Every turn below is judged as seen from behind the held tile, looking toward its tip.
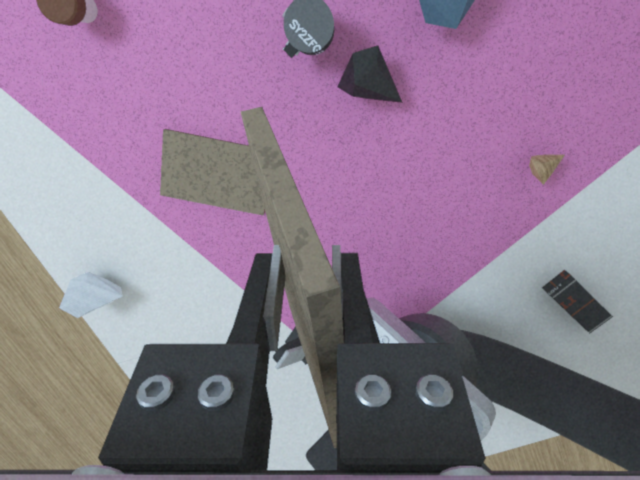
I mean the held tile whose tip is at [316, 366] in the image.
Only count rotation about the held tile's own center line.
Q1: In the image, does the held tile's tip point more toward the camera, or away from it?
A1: away
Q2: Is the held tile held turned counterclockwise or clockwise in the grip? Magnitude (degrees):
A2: counterclockwise, 18.4 degrees
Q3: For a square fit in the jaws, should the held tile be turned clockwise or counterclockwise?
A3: clockwise
